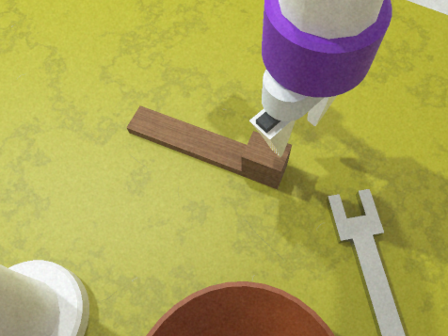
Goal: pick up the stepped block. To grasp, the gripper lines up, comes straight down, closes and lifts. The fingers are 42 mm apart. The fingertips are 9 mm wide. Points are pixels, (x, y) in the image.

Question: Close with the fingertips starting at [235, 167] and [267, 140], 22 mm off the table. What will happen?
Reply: It's held firmly, and lifts cleanly.
